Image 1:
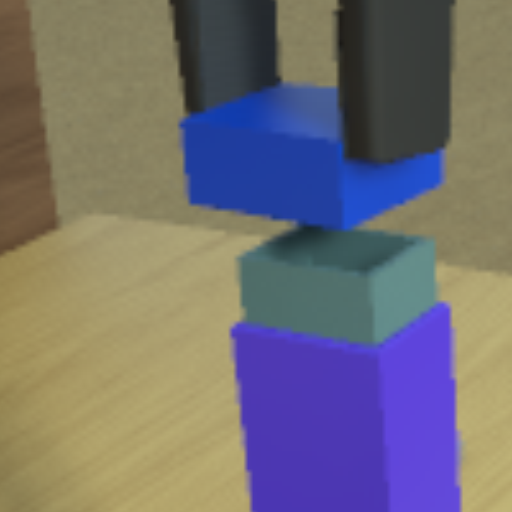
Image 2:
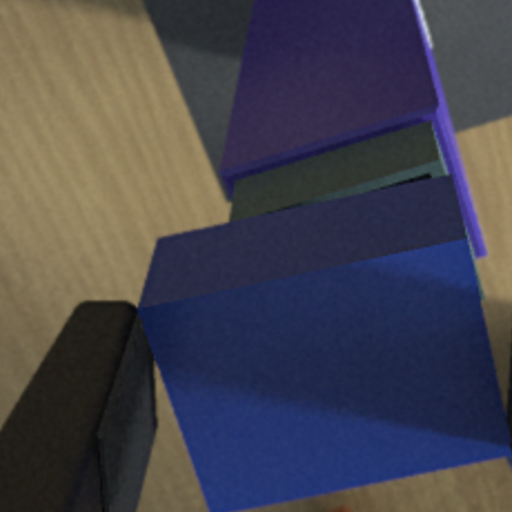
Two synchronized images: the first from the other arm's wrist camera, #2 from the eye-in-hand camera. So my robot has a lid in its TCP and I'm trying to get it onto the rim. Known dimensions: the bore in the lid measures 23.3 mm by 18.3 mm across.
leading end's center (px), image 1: x=316, y=194
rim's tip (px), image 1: x=335, y=247
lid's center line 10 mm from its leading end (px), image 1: x=310, y=123
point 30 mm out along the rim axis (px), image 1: x=318, y=31
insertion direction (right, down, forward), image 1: [0.07, 0.89, 0.46]
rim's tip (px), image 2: x=359, y=262
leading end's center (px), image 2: x=331, y=306
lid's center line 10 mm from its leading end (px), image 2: x=332, y=370
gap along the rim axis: 0.007 m
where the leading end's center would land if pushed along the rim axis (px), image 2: x=331, y=267
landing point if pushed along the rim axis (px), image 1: x=320, y=244
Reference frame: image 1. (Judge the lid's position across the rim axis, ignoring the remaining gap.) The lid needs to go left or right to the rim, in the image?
Right
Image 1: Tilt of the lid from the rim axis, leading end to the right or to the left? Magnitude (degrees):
0 deg
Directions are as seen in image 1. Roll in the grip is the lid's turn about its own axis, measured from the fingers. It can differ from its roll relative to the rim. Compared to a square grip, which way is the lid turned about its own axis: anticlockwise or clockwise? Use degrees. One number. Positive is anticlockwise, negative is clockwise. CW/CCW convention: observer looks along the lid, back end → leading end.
14
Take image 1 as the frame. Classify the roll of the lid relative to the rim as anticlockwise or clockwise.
clockwise
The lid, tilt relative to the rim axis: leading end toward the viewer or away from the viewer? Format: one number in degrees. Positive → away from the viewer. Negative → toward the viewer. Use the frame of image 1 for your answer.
0
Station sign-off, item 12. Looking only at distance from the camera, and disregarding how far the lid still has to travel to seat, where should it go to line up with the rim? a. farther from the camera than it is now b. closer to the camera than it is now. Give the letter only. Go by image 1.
b
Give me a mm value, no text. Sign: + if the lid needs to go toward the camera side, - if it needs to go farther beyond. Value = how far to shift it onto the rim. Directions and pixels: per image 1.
2
